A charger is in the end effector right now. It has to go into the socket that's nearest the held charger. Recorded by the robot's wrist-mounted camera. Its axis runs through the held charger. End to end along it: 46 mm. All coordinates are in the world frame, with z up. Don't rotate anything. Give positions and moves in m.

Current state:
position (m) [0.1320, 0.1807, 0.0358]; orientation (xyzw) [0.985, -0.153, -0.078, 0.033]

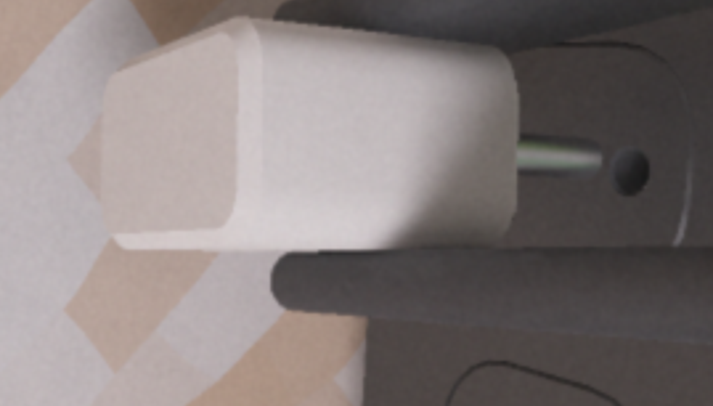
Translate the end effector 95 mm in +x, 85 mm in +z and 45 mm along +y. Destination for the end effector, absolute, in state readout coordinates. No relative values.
[0.2270, 0.2257, 0.1208]
